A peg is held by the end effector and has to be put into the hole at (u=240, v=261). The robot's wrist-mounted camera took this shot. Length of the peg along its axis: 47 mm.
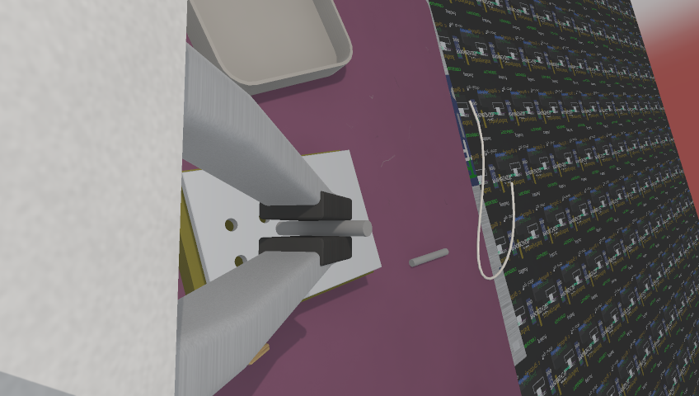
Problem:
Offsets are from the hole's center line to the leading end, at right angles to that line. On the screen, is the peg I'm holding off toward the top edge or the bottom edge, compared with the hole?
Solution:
top
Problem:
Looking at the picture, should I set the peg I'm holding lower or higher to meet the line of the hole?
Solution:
lower
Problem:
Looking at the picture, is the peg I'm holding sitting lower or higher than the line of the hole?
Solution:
higher
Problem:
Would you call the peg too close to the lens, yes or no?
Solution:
Yes
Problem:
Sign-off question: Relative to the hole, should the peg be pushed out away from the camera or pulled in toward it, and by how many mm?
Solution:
Out away from the camera, 1.0 mm
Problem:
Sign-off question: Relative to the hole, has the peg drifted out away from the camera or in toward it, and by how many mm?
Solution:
In toward the camera, 1.0 mm
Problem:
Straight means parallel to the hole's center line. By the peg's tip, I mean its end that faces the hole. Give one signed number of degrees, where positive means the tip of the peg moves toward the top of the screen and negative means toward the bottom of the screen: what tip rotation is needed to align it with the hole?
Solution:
-11.2
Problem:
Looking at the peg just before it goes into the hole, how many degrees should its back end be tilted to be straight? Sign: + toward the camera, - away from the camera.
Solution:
+13.0°
